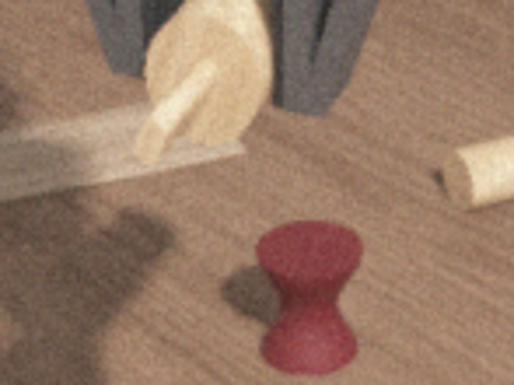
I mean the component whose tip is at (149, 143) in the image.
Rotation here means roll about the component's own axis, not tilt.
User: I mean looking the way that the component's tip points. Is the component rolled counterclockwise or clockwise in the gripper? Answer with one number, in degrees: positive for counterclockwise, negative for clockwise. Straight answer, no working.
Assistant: 21
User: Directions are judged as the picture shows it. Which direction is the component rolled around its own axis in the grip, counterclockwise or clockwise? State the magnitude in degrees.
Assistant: Clockwise, 21°
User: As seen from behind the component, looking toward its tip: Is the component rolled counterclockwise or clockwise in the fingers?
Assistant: Counterclockwise
